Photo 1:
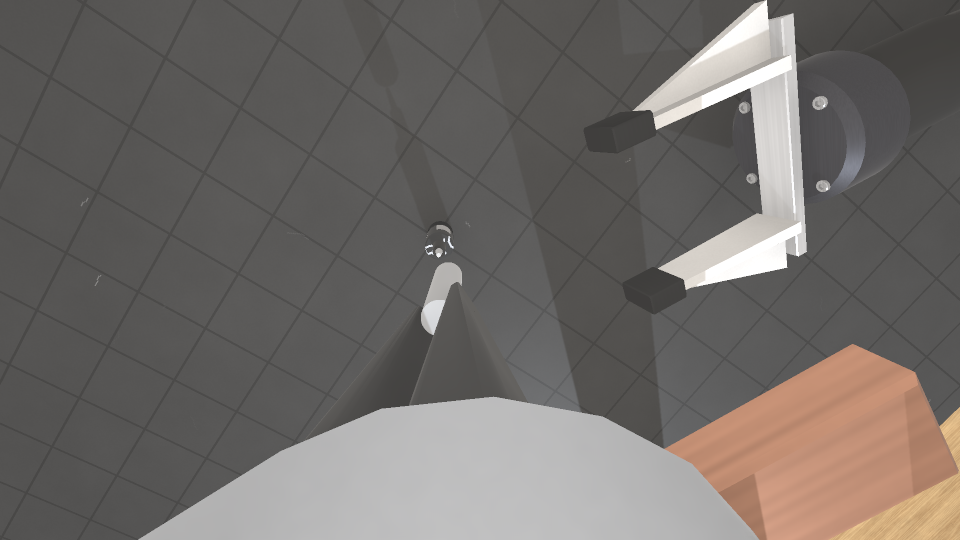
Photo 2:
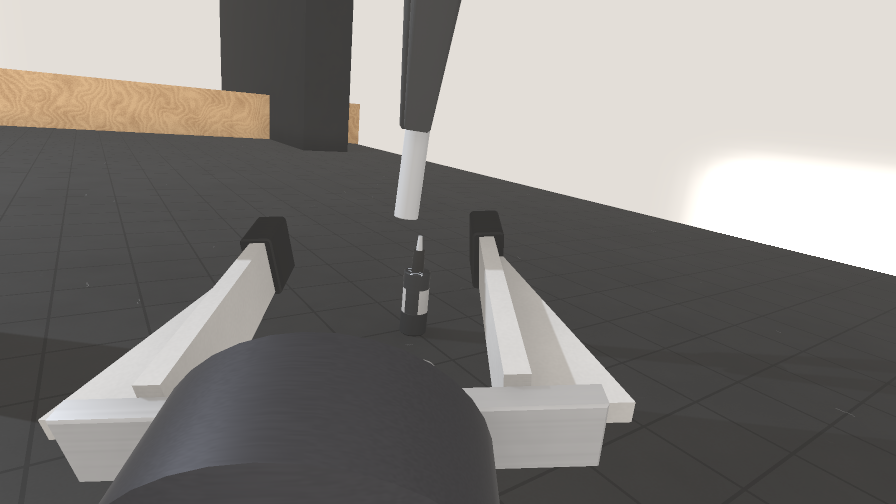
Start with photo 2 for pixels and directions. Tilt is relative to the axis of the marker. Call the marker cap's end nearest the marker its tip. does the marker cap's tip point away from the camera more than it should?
no
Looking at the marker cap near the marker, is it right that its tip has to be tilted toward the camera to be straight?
No
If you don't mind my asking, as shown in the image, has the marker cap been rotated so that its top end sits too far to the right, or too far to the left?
Its top end sits 3° too far to the right.
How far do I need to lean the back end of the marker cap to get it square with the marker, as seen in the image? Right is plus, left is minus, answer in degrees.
-3°
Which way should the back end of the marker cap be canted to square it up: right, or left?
It should be canted left.
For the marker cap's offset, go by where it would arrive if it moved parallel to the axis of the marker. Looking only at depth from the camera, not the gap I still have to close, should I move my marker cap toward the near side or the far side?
Toward the far side.
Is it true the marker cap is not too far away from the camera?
Yes
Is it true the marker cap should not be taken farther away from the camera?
No
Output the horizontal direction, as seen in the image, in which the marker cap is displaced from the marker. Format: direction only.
left
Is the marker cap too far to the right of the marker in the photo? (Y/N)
N
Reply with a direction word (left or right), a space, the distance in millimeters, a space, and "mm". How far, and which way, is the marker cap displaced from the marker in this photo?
left 7.7 mm
